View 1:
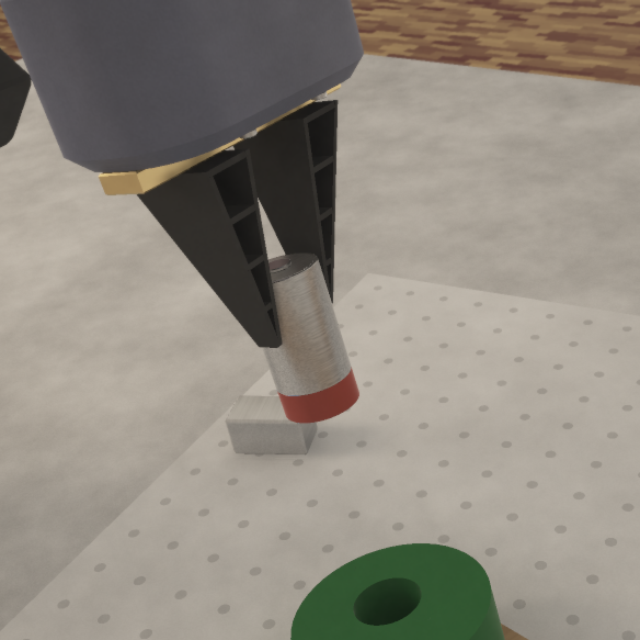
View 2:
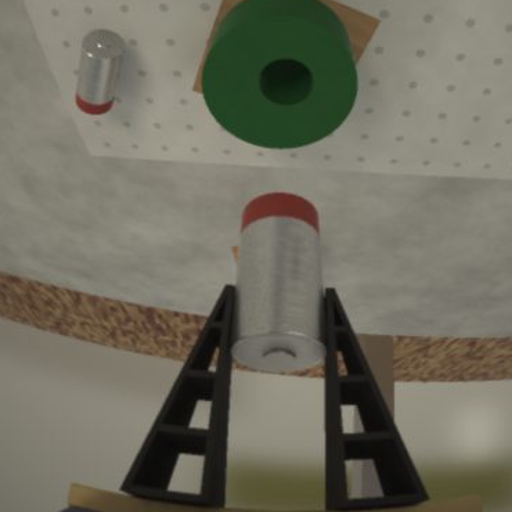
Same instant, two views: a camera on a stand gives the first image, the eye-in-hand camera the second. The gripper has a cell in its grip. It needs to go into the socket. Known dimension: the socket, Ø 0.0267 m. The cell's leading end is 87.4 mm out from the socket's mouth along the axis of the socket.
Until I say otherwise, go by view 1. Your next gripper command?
It's lined up and straight, so guide it straight in.

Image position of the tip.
(322, 404)

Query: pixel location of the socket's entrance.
(387, 601)

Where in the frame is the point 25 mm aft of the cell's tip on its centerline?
(301, 338)

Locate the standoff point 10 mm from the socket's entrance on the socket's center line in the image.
(380, 580)

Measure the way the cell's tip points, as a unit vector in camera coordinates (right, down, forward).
[0.22, 0.87, 0.45]

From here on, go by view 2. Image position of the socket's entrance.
(286, 82)

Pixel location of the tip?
(280, 219)

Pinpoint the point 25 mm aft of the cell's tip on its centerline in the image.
(279, 280)

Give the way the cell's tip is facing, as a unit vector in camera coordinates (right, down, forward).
[-0.03, -0.63, 0.78]

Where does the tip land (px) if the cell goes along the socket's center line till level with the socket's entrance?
(285, 82)

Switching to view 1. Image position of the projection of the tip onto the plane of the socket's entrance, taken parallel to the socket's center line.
(387, 601)

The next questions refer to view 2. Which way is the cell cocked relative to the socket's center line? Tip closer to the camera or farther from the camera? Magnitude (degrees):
1° farther
